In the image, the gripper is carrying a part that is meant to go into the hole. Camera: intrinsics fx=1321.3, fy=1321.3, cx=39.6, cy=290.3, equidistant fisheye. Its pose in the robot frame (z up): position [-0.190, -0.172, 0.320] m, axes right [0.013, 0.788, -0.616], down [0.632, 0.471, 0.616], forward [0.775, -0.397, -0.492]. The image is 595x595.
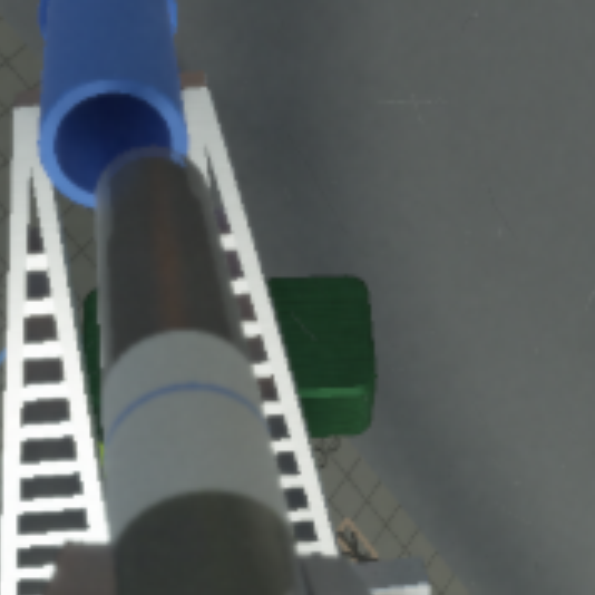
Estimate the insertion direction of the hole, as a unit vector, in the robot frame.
[0.30, -0.57, -0.77]
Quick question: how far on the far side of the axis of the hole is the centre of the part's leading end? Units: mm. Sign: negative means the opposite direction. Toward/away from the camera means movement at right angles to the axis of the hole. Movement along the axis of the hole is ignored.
2.1
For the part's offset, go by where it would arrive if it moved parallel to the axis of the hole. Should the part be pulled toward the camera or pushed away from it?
pulled
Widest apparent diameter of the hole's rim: 119 px
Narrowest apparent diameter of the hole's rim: 105 px
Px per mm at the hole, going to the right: 6.7
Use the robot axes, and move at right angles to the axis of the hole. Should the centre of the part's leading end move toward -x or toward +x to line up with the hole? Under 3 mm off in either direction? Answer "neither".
neither
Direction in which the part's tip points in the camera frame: [0.02, -0.44, 0.90]
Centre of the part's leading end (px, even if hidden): [151, 197]
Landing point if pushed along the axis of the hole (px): [148, 156]
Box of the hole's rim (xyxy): [53, 92, 172, 197]
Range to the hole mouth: 19.6 cm
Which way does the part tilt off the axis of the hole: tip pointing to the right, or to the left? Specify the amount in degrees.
Left, 1°
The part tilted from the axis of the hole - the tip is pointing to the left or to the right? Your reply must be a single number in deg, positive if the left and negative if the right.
1
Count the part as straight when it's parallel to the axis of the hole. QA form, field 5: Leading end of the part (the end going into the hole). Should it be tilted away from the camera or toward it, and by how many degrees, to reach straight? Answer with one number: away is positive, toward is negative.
-8°
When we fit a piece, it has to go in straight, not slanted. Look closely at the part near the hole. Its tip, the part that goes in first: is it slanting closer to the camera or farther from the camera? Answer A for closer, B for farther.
B
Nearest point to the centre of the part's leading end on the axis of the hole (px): [114, 186]
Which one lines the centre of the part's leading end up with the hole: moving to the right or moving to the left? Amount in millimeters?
Left, 5.1 mm
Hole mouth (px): [113, 146]
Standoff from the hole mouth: 12.4 mm
